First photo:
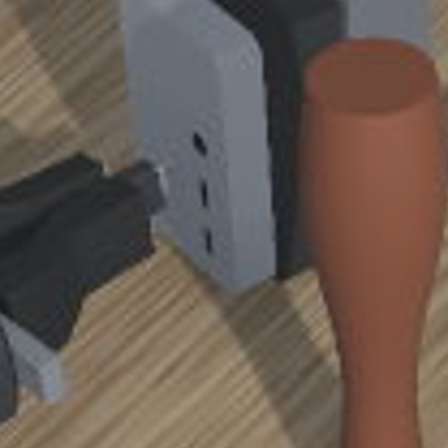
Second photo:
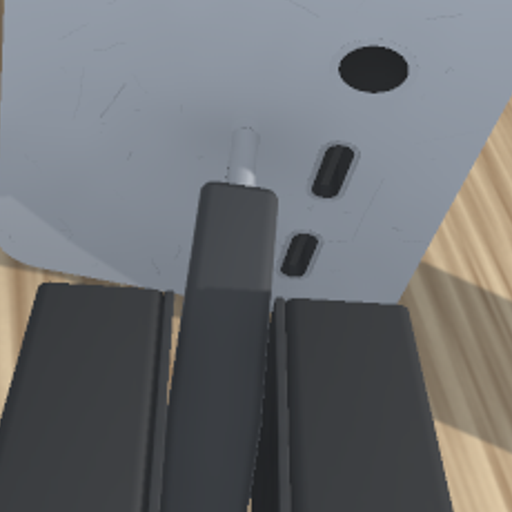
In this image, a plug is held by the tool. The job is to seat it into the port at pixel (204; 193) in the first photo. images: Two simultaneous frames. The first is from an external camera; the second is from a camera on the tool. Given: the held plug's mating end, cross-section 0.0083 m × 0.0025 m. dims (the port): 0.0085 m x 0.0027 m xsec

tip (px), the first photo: (178, 170)
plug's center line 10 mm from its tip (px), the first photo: (145, 188)
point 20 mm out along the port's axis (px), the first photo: (138, 225)
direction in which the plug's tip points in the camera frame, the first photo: [0.80, -0.53, 0.27]
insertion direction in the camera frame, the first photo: [0.81, -0.49, 0.33]
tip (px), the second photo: (243, 151)
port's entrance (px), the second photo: (332, 172)
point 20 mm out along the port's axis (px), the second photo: (331, 388)
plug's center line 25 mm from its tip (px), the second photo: (208, 453)
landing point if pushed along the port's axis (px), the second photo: (244, 137)
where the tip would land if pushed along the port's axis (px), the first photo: (183, 168)
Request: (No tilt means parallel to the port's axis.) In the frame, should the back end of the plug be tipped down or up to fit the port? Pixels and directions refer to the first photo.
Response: up
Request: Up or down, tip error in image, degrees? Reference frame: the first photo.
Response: Up 2.8°
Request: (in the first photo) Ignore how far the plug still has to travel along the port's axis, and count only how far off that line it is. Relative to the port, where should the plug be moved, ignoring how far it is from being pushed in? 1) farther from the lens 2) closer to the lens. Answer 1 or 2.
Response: 2
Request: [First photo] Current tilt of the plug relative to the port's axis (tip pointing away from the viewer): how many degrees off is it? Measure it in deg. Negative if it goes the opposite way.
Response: -2.9
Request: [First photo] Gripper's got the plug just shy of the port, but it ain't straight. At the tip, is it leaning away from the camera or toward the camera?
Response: Toward
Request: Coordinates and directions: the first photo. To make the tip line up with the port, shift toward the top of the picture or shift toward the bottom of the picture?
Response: down
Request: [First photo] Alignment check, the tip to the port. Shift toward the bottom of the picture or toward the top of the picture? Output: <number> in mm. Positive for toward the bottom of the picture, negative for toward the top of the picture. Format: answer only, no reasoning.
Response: 7.9
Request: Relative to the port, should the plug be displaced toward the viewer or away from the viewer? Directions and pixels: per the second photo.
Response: Away from the viewer
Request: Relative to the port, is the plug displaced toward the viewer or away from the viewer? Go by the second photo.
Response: Toward the viewer
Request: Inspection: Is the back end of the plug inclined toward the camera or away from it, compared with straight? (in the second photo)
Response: The back end is inclined 3.9° away from the camera.
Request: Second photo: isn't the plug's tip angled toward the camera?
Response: yes
